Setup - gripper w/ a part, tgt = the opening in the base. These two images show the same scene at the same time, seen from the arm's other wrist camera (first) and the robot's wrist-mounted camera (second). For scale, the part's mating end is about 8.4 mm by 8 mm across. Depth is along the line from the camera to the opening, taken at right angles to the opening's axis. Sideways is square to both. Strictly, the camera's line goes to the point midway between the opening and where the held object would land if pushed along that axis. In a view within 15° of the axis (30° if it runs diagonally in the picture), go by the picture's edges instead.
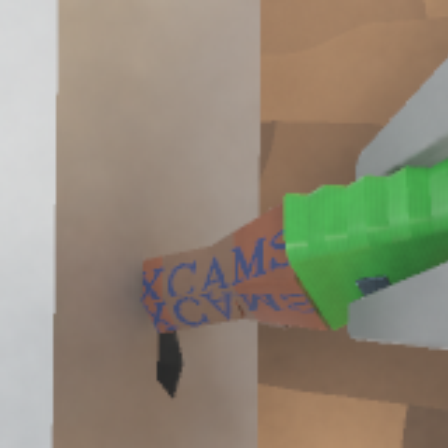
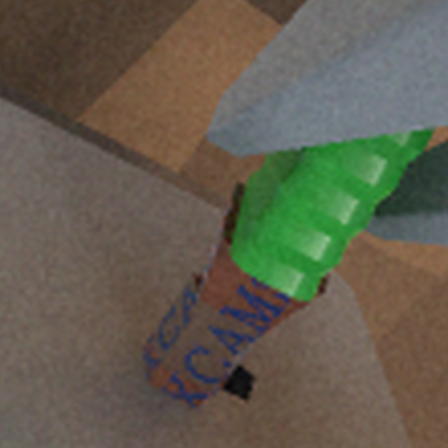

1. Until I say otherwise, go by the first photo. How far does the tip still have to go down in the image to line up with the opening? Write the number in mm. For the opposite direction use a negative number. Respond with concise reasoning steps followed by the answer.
Tip at (153, 295), opening at (169, 359)
Gap along the axis ≈ 0.5 mm
Pushed straight in, it lands at (149, 295)
Its miss has a component of 64.9 px up in the image
Scale that way ≈ 8.74 px/mm
Offset = 64.9 / 8.74 = 7.4 mm
=> 7.4
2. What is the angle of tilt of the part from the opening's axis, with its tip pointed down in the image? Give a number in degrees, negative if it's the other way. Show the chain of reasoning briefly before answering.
Tip at (153, 295)
20 mm back along its center line: (335, 260)
If it were straight, that would be at (336, 279)
The difference has a component of 19.4 px up in the image
At about 9.66 px/mm, that's 19.4 / 9.66 = 2.0 mm
Its tail end leans asin(2.0 / 20) = 6° that way, so its tip points down in the image
=> 6
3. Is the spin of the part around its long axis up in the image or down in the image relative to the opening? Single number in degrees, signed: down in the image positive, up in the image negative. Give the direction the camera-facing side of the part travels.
-16
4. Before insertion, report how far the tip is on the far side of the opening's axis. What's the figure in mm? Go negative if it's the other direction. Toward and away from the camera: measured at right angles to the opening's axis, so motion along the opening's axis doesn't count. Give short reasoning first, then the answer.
The first photo: tip at (153, 295), opening at (169, 359)
The second photo: tip at (177, 378), opening at (219, 367)
Let g be the gap along the axis, d the offset away from the first photo's camera, and s the offset downward in the first photo
s ≈ -7.4 mm
In the first photo it looks -1.5 mm out along the axis: 0.94 g + 0.34 d + 0.01 s = -1.5
In the second photo it looks -2.3 mm across the axis (right is positive): -0.63 d + 0.78 s = -2.3
Solving: g = 0.5 mm, d = -5.5 mm
=> -5.5
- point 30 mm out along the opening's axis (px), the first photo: (444, 343)
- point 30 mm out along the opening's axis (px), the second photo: (428, 131)
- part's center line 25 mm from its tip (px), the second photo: (327, 167)
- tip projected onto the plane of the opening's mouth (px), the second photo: (173, 382)
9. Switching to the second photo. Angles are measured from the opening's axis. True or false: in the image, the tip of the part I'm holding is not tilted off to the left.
True
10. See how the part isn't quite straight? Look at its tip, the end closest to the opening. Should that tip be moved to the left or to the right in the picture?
Left
